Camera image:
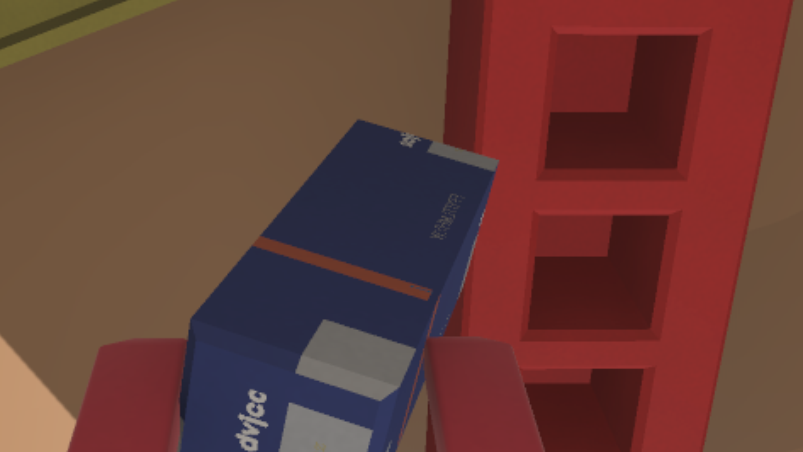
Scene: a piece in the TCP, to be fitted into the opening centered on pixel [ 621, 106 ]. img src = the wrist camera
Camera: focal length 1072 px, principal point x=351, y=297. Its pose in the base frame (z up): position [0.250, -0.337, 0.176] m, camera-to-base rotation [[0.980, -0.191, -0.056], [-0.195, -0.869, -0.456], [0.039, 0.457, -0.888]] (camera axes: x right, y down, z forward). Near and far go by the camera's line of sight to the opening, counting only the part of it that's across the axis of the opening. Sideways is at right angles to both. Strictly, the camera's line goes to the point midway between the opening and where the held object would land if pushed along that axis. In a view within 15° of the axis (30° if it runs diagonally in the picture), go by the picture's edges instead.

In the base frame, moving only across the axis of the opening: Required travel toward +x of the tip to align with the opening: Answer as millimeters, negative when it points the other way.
31.1
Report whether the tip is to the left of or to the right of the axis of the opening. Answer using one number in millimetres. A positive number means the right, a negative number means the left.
-27.4
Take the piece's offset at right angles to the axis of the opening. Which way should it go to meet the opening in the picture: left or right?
Right
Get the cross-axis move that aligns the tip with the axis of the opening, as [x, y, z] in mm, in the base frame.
[31.1, -5.5, 0.0]
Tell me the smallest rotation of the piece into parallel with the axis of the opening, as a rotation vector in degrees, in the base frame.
[3, 18, 0]
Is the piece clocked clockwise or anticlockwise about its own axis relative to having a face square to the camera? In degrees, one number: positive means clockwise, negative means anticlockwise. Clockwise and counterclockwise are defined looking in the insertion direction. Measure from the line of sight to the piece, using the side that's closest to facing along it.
-14.7
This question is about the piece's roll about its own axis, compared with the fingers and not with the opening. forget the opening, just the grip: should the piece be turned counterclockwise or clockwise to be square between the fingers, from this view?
counterclockwise
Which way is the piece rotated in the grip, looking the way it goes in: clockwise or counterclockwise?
clockwise
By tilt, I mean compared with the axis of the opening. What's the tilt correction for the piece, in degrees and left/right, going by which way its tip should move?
15.8° left
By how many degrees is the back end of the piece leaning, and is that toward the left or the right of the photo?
15.8°, toward the left.
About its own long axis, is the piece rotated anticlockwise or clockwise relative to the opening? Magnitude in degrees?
clockwise, 10.6°
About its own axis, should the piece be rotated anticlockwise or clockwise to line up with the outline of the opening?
anticlockwise
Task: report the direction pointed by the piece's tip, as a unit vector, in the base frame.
[0.30, -0.04, -0.95]
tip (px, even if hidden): x=413, y=201
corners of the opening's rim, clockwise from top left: x=560, y=36, x=701, y=37, x=679, y=172, x=546, y=172
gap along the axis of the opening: 31.6 mm
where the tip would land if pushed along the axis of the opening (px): x=392, y=114
